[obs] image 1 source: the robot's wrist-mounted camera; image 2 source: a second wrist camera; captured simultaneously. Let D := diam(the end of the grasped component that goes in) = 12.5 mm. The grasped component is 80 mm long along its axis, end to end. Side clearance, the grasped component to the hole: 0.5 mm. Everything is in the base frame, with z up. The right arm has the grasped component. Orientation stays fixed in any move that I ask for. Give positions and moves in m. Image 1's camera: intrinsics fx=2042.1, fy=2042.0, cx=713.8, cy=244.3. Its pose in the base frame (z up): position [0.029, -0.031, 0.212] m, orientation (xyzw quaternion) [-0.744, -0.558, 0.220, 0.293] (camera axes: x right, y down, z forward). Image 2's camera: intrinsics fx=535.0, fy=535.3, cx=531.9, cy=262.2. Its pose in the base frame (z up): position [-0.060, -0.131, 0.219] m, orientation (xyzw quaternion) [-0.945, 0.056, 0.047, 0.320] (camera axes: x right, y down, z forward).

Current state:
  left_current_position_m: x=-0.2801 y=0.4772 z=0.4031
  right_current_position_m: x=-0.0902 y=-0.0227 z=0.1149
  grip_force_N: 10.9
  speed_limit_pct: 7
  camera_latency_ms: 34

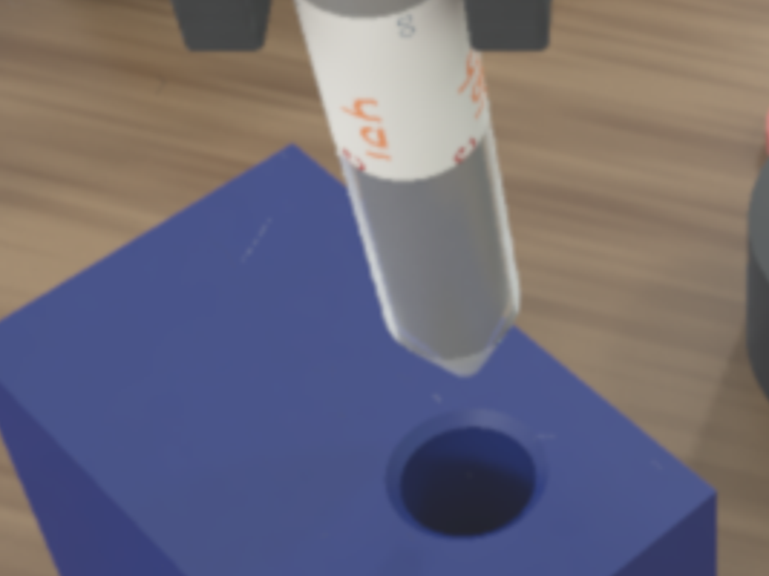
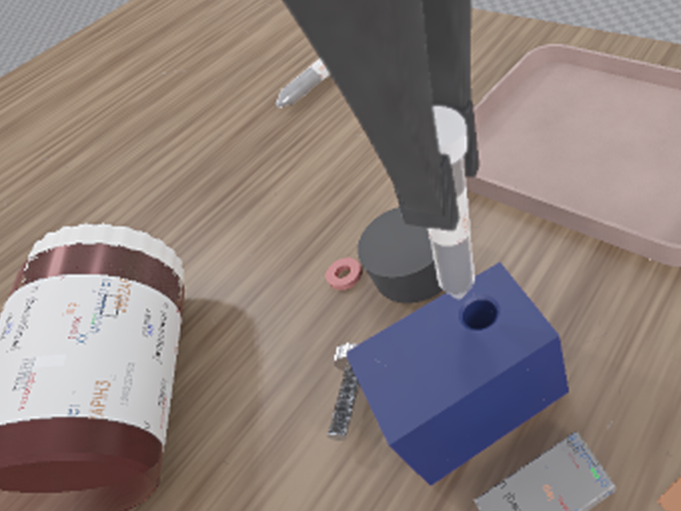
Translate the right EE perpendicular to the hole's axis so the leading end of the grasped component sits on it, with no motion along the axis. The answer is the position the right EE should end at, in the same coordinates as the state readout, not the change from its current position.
x=-0.0848 y=-0.0246 z=0.1149
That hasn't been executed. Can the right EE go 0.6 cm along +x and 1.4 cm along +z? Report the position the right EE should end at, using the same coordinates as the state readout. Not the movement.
x=-0.0842 y=-0.0227 z=0.1289
